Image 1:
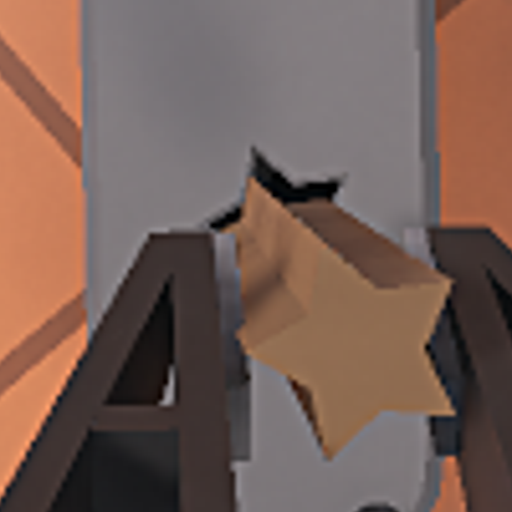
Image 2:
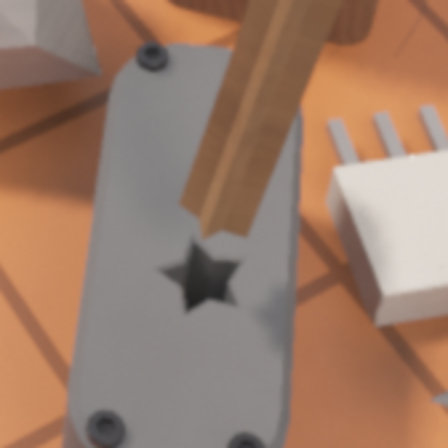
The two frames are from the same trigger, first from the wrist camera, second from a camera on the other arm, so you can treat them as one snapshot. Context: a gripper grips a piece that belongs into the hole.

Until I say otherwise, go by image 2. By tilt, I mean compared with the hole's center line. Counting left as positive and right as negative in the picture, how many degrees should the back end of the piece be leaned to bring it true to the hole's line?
6°

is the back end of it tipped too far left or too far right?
right

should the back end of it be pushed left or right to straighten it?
left
